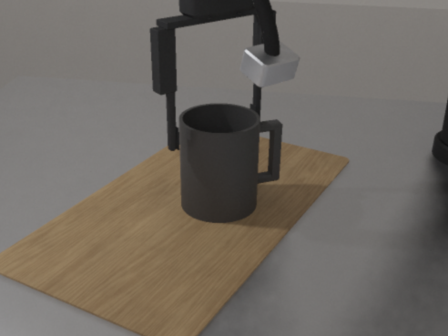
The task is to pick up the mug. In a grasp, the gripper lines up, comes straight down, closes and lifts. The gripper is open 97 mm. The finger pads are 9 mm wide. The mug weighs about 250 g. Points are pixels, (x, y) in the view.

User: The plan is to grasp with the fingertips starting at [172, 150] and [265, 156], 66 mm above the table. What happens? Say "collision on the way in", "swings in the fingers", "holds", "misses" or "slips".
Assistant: holds
